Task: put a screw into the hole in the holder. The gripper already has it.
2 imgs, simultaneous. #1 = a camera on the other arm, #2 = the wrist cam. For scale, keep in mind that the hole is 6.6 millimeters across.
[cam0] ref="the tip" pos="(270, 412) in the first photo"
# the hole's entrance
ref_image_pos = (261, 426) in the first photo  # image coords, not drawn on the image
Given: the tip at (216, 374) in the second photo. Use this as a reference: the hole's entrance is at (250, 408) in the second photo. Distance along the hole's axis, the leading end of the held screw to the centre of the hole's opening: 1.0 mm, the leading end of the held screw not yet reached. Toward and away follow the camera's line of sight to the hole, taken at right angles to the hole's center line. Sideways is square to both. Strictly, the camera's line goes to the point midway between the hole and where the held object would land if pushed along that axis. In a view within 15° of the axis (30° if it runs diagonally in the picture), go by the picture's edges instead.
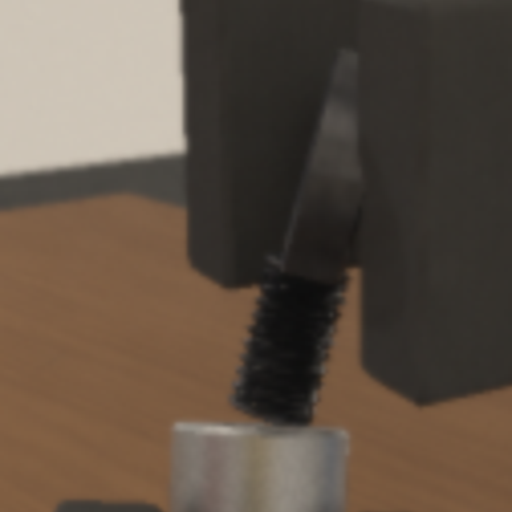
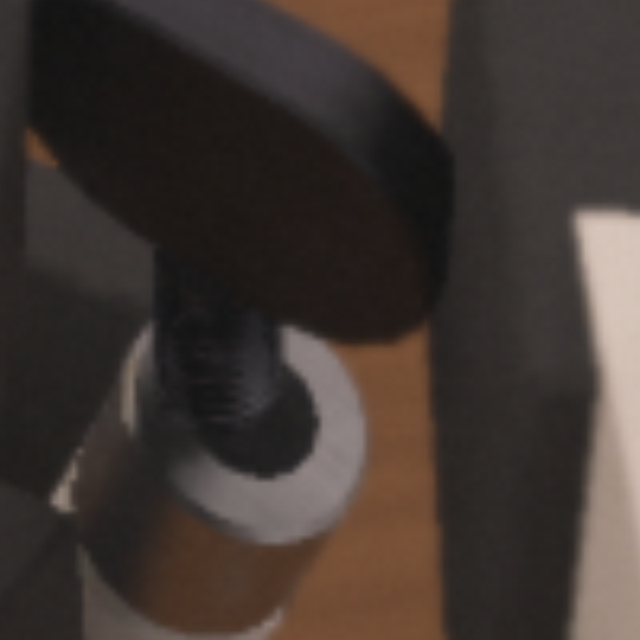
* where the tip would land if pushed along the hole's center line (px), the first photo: (269, 427)
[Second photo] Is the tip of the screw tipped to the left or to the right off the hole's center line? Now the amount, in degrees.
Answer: 14° right
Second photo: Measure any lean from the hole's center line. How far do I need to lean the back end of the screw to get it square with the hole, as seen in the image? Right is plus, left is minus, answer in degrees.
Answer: 14°
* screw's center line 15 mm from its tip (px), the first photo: (329, 192)
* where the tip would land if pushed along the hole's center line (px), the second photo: (209, 387)
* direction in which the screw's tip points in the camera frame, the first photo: [-0.25, 0.96, 0.08]
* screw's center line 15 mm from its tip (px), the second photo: (227, 171)
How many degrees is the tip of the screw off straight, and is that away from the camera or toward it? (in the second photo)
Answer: 11°, away from the camera
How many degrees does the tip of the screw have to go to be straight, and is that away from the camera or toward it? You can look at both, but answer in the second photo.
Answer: 11°, toward the camera
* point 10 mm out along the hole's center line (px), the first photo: (267, 276)
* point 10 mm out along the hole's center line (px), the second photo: (329, 274)
